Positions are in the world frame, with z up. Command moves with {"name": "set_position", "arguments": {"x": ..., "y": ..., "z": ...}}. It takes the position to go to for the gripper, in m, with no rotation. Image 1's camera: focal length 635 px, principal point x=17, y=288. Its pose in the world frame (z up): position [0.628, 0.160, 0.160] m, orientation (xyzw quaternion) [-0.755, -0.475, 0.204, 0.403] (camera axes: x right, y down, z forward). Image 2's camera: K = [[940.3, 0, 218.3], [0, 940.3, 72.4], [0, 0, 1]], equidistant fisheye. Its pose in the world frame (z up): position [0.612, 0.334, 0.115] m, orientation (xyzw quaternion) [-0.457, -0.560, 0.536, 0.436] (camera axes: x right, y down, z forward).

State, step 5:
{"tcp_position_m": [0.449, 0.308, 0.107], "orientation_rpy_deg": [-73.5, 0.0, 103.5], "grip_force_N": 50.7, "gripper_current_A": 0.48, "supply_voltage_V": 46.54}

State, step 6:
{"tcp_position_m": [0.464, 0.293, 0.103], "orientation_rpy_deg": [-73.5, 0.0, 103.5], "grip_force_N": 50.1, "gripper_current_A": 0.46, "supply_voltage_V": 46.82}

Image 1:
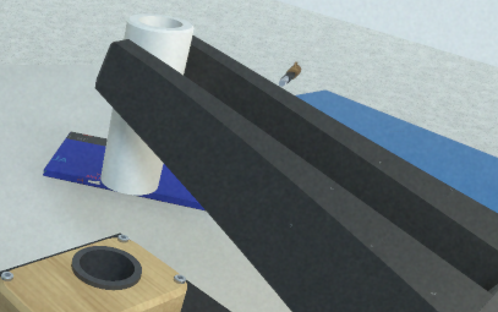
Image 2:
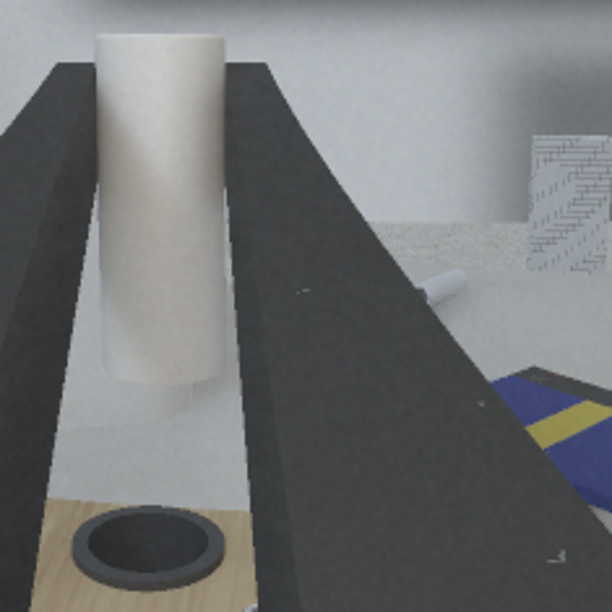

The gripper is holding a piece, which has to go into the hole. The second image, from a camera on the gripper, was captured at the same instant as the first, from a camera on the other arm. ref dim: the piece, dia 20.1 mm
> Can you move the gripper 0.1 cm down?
{"name": "set_position", "arguments": {"x": 0.464, "y": 0.293, "z": 0.102}}
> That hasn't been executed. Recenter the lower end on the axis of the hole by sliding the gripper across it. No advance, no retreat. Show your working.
Now at [0.464, 0.293, 0.103]
Move by [0.001, -0.003, 0.000]
x: 0.464 + 0.001 = 0.465
y: 0.293 - 0.003 = 0.290
z: 0.103 + 0.000 = 0.103
Answer: {"name": "set_position", "arguments": {"x": 0.465, "y": 0.290, "z": 0.103}}
